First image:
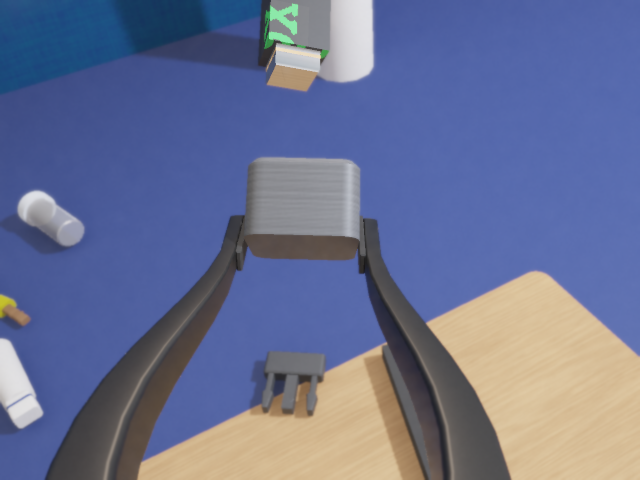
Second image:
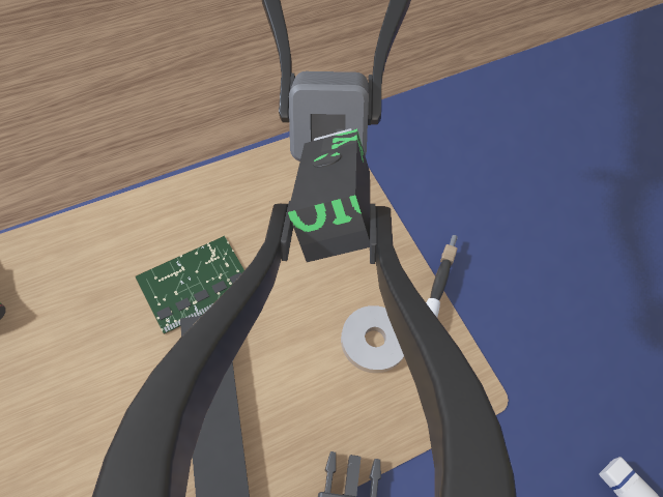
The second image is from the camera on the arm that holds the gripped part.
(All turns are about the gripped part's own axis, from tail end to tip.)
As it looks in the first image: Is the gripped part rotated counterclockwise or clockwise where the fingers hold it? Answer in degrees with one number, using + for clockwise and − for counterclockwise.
17.3
